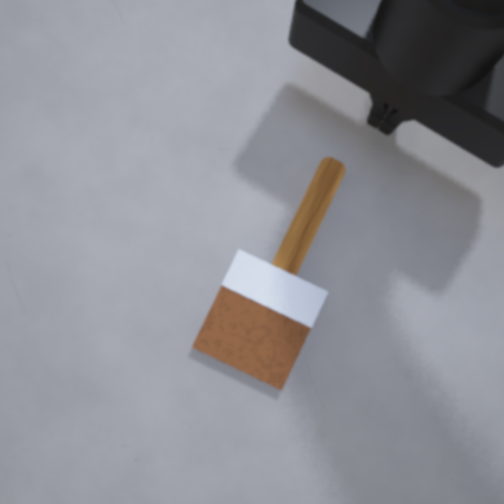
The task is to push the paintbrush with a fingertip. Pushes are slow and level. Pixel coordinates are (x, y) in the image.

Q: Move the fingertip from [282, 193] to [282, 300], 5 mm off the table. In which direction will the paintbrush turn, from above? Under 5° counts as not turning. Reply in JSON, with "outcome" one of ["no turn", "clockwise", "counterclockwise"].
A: {"outcome": "clockwise"}
